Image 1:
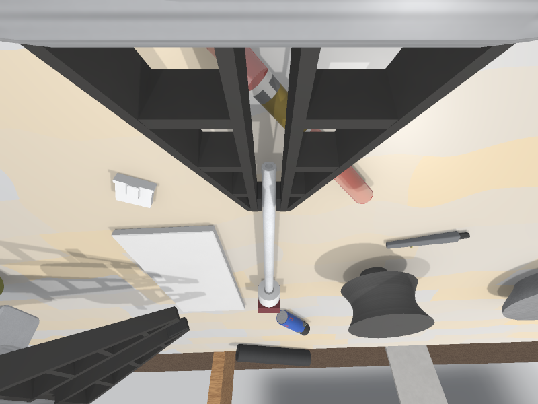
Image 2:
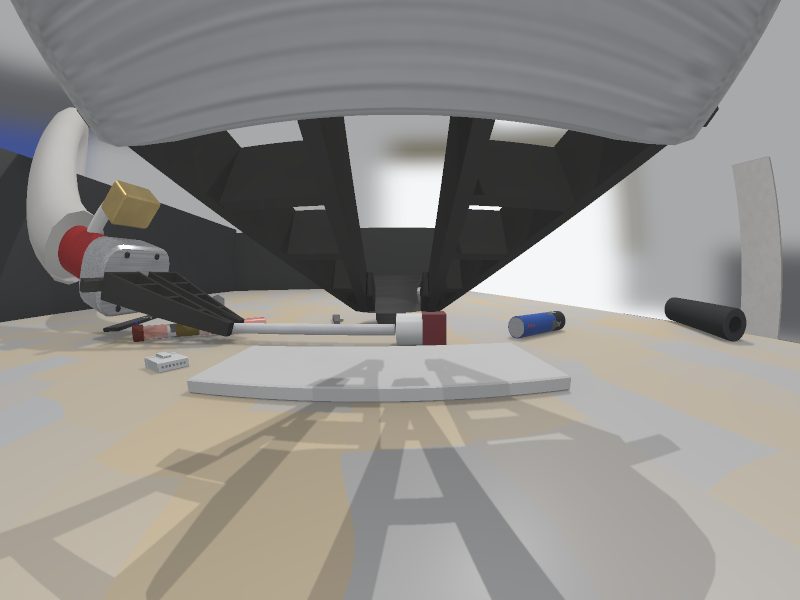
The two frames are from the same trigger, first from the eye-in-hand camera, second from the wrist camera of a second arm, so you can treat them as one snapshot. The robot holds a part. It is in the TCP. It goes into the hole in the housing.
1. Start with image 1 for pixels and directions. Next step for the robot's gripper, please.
It's lined up and straight, so push it straight in.
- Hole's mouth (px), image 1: [269, 289]
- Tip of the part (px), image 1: [269, 288]
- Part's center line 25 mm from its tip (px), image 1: [269, 274]
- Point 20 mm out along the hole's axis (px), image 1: [268, 278]
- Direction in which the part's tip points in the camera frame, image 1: [0.00, 0.67, 0.74]
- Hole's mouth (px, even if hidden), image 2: [396, 329]
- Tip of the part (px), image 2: [395, 329]
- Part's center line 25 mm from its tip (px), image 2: [352, 329]
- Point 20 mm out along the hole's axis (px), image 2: [362, 329]
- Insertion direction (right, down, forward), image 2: [1.00, -0.01, -0.05]
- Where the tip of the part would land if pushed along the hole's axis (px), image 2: [396, 329]
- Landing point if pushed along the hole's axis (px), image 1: [269, 289]
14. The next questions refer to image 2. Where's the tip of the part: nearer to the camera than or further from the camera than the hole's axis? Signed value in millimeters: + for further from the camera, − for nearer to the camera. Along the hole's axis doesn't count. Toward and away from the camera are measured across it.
0
